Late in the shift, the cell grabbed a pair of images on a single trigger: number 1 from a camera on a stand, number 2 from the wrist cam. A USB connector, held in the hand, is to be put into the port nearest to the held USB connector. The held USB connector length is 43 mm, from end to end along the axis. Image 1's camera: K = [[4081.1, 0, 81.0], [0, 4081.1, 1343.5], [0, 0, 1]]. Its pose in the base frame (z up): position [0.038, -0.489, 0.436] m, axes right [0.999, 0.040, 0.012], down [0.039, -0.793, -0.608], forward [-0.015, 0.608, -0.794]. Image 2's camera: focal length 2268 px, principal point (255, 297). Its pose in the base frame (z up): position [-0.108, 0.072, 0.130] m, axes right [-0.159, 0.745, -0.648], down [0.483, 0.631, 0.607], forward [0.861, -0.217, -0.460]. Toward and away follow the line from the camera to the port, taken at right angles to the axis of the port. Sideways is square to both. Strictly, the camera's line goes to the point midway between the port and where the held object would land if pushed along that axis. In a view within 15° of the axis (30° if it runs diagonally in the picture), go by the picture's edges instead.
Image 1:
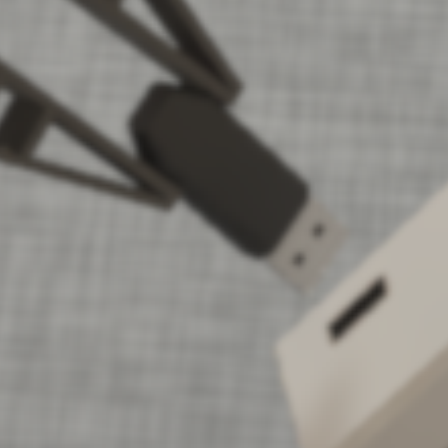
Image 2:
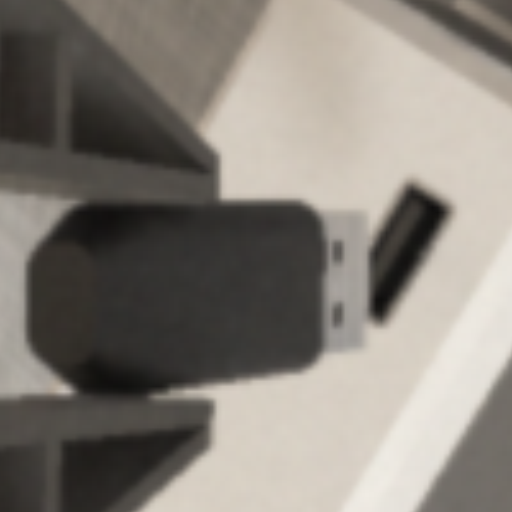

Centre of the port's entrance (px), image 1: (357, 309)
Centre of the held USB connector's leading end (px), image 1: (322, 261)
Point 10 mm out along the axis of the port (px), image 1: (314, 279)
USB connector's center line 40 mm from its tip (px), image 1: (162, 117)
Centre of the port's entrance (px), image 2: (396, 252)
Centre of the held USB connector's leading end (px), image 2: (345, 280)
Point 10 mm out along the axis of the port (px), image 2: (354, 247)
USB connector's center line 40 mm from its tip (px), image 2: (84, 301)
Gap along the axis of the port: 1.06 cm
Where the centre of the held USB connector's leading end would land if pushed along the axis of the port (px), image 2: (390, 284)
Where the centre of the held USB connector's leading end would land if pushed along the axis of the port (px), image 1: (368, 294)

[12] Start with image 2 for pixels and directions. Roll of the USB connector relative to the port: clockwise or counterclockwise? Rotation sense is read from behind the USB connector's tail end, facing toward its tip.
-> Counterclockwise

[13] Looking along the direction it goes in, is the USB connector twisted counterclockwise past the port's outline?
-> Yes.

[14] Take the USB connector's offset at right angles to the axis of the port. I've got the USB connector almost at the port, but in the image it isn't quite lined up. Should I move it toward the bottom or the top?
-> top

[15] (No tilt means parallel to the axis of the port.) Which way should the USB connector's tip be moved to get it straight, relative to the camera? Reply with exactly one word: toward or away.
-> away

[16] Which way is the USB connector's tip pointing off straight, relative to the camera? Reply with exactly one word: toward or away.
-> toward

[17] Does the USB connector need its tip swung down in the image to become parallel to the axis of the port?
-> Yes

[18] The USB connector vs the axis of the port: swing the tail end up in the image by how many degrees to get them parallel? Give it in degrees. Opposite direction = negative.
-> 5.0

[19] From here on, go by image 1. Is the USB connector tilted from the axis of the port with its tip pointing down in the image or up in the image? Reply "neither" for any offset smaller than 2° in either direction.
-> Down

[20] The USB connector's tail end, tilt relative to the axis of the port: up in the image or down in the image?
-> Up
